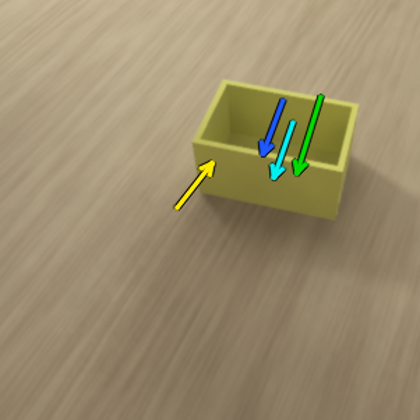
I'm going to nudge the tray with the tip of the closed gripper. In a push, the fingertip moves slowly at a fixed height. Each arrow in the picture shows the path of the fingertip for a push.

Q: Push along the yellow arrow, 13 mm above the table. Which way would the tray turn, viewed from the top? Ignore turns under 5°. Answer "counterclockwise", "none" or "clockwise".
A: clockwise
